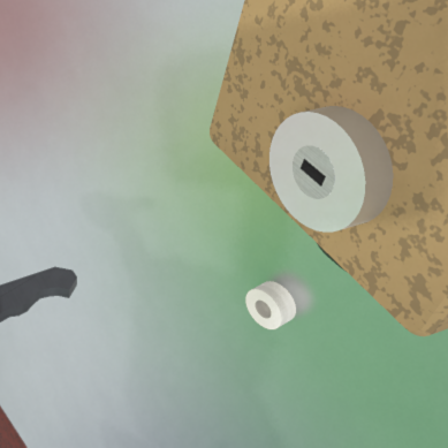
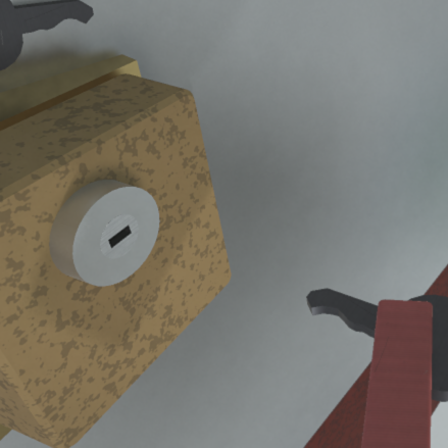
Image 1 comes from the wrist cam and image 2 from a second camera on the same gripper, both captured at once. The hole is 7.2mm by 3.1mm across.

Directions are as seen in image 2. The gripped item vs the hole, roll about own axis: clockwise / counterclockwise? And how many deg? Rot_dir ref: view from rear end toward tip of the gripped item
counterclockwise, 1 deg
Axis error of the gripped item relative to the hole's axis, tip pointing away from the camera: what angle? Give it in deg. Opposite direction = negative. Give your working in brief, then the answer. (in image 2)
Tip at [309, 297]
30 mm back along its center line: [425, 339]
If it were straight, that would be at [427, 338]
The difference has a component of 1.2 px toward the camera
At about 0.71 px/mm, that's 1.2 / 0.71 = 1.7 mm
Its rear end leans asin(1.7 / 30) = 3° that way, so its tip points away from the camera
Answer: 3
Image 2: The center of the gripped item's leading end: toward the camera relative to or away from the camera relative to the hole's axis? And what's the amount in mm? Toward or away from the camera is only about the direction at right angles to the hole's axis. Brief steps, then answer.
Image 2: tip at [309, 297], hole at [119, 236]
Image 1: tip at [74, 277], hole at [312, 172]
Let g be the gap along the axis, d the offset away from image 2's camera, and s the offset downward in image 2
s ≈ -0.9 mm
In image 2 it looks 41.6 mm out along the axis: 0.76 g + 0.65 d = 41.6
In image 1 it looks 9.2 mm across the axis (down is positive): -0.98 d + 0.19 s = 9.2
Solving: g = 62.9 mm, d = -9.6 mm
Answer: toward, 9.6 mm
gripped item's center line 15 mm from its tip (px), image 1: [8, 300]
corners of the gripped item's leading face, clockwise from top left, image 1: [72, 270], [77, 276], [76, 285], [72, 278]
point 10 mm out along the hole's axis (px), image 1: [277, 181]
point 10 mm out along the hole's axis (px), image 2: [149, 246]
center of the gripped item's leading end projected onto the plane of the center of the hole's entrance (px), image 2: [96, 224]
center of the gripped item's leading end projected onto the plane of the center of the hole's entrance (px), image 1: [316, 211]
